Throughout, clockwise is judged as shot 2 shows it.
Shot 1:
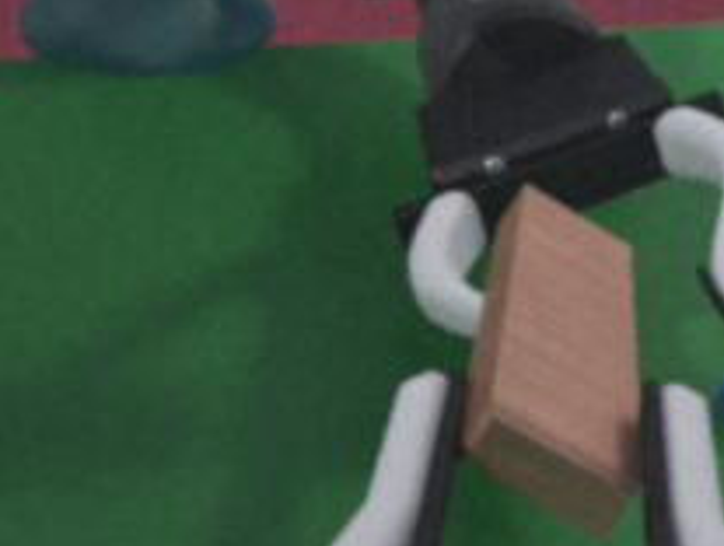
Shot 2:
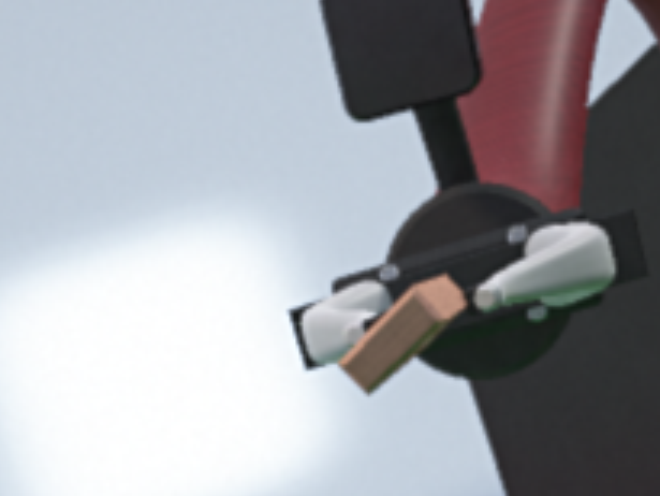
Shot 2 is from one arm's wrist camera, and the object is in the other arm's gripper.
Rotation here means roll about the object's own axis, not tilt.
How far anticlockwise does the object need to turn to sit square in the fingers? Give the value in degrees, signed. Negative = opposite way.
-29
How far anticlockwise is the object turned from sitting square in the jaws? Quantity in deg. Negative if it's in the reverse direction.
29
